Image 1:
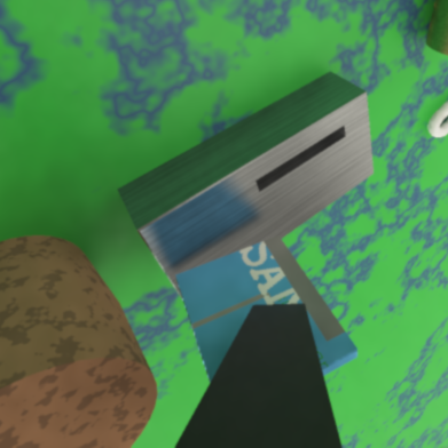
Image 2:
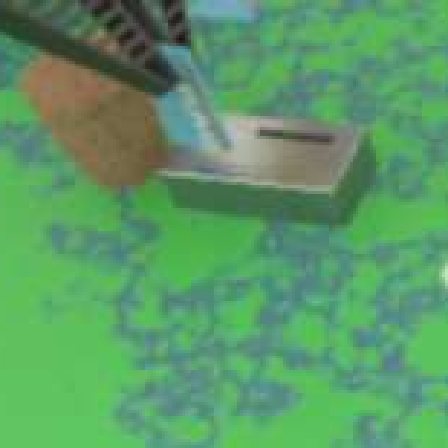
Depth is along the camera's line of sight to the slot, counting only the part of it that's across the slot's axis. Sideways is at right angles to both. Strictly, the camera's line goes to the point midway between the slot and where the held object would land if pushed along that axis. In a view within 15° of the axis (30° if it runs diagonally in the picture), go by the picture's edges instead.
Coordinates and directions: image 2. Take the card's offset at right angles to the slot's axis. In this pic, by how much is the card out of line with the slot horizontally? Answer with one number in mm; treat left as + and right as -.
+27 mm
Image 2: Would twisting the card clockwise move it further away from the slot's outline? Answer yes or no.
Yes
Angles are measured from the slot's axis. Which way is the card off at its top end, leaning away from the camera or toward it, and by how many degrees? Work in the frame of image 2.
Away from the camera, 9°
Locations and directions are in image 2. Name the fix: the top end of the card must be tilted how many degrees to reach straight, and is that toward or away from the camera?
9 degrees toward the camera
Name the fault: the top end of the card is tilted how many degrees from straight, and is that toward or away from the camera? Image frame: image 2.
9 degrees away from the camera
